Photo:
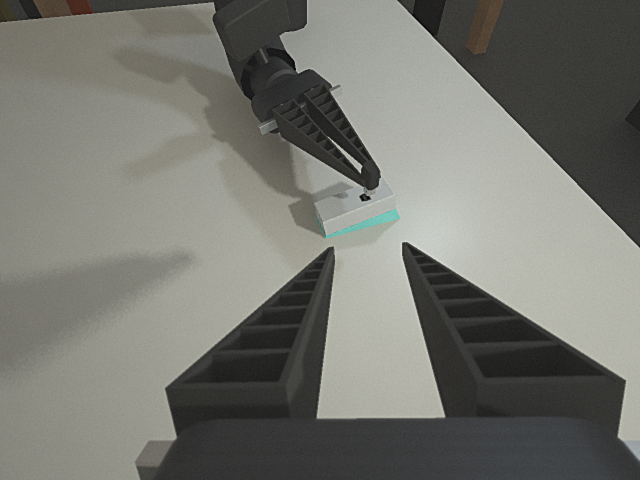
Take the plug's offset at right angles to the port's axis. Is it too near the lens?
Yes
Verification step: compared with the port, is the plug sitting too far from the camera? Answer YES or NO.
NO
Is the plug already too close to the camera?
Yes
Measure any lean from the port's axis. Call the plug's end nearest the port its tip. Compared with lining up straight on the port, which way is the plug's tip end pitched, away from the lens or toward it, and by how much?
Away from the lens, 6°
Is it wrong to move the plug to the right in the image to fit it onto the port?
Yes
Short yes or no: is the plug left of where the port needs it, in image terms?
No
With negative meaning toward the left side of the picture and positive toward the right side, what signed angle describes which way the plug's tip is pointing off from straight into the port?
-5°
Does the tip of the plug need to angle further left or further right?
Further right
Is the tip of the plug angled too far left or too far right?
Too far left
